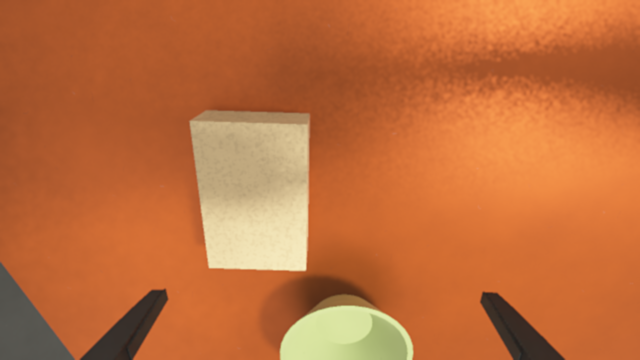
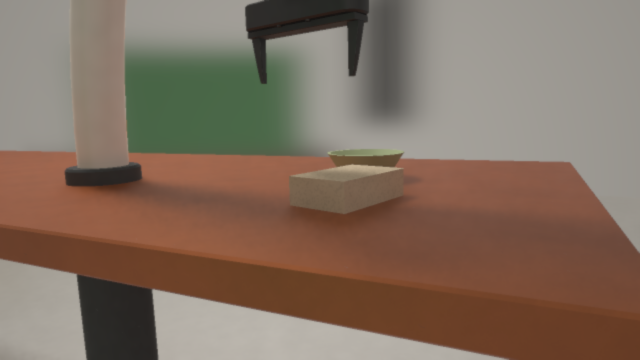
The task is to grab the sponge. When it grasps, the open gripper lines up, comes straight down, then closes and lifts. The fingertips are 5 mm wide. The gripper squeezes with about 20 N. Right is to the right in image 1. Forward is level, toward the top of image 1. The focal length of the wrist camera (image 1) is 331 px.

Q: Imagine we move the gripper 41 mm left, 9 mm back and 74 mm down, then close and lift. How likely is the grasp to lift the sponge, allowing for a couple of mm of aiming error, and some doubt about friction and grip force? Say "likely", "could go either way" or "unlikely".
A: unlikely

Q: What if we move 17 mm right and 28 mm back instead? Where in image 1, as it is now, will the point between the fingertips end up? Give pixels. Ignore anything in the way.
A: (369, 355)
